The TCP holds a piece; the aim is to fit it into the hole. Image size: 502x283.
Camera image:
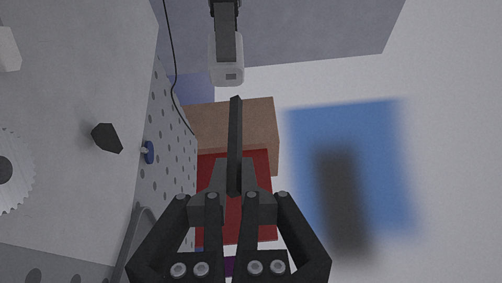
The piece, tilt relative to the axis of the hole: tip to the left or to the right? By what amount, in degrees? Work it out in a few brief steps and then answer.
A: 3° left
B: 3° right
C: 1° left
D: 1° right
Tip at [236, 99]
50 mm back along its center line: [234, 151]
If it were straight, that would be at [239, 163]
The difference has a component of 4.2 px to the left
At about 1.5 px/mm, that's 4.2 / 1.5 = 2.8 mm
Its rear end leans asin(2.8 / 50) = 3° that way, so its tip points to the right
Answer: B

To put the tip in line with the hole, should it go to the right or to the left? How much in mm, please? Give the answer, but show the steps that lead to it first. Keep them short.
Tip at [236, 99], hole at [230, 77]
Gap along the axis ≈ 16.8 mm
Pushed straight in, it lands at [235, 80]
Its miss has a component of 4.4 px to the right
Scale that way ≈ 1.3 px/mm
Offset = 4.4 / 1.3 = 3.4 mm
Answer: 3.4 mm left

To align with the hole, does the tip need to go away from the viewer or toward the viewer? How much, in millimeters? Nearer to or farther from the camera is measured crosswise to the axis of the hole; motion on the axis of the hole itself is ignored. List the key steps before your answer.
Tip at [236, 99], hole at [230, 77]
Gap along the axis ≈ 16.8 mm
Pushed straight in, it lands at [235, 80]
Its miss has a component of 3.5 px away from the viewer
Scale that way ≈ 0.72 px/mm
Offset = 3.5 / 0.72 = 4.9 mm
Answer: 4.9 mm toward

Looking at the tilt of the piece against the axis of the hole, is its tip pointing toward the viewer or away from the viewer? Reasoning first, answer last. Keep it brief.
If it were straight, the piece would be seen about 62° from end-on
It's seen about 41° from end-on
Its rear end leans 62 - 41 = 21° toward the viewer, so its tip points away from the viewer
Answer: Away

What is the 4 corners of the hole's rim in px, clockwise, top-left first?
[225, 74], [235, 73], [235, 79], [225, 80]

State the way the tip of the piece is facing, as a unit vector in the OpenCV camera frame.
[-0.02, -0.76, 0.65]

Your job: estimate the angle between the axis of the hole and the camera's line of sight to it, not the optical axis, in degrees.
57

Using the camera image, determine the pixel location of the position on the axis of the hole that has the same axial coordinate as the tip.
[231, 96]
